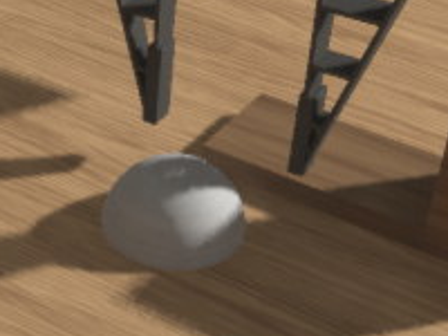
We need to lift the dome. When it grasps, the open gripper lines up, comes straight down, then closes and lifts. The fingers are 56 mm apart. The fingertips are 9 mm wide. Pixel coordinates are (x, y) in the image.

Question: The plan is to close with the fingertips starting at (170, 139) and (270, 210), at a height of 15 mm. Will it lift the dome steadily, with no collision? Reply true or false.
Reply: false
